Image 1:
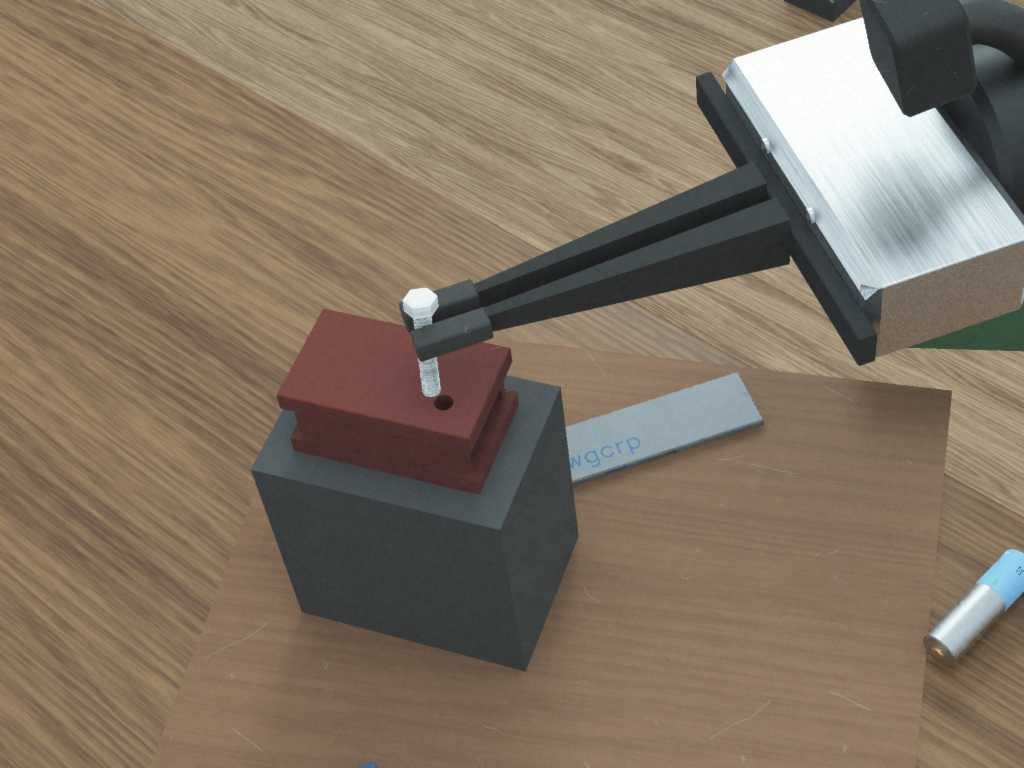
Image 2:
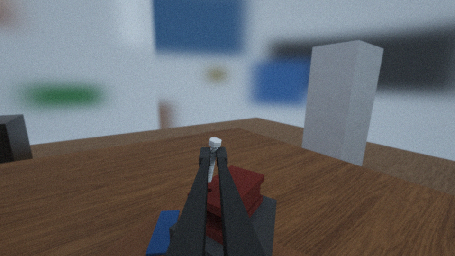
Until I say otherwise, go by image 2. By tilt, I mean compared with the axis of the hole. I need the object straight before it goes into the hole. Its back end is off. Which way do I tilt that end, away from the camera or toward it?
Away from the camera.
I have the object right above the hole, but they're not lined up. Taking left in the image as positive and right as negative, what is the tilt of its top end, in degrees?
-9°
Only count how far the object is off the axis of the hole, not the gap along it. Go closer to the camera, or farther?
Closer.
